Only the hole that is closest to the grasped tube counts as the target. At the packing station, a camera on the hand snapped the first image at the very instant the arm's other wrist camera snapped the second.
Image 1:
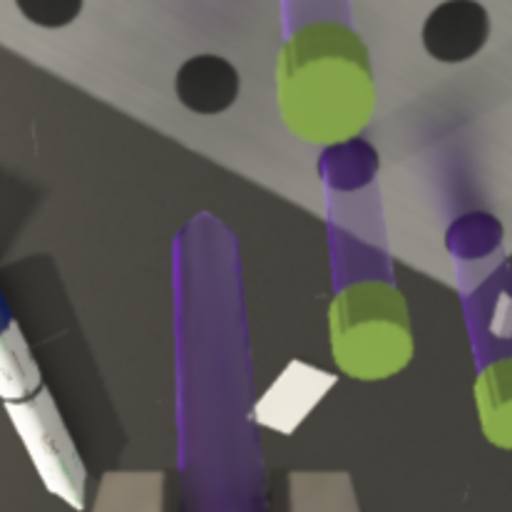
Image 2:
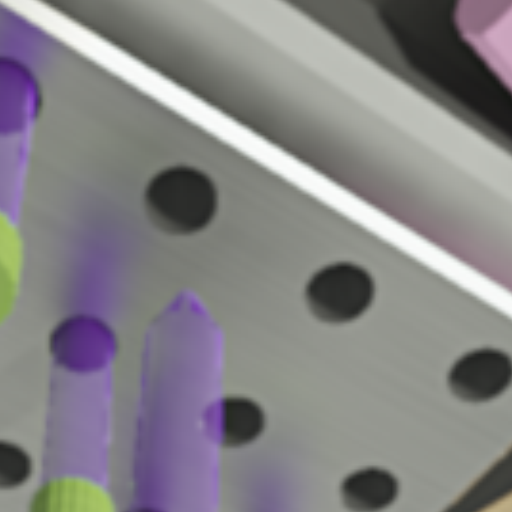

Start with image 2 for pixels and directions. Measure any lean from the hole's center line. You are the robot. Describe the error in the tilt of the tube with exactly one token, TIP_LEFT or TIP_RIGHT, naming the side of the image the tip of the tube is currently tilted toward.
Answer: TIP_RIGHT
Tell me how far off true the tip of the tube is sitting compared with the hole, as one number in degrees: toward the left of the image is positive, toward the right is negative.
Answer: -3°
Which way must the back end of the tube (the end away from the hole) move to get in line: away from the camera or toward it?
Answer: Toward it
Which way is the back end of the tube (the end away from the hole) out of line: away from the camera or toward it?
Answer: Away from the camera
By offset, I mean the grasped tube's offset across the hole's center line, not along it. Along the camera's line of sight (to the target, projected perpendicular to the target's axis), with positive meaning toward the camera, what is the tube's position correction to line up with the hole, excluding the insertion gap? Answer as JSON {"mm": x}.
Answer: {"mm": -4.3}
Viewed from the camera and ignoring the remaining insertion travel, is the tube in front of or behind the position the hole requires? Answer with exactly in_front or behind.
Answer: in_front
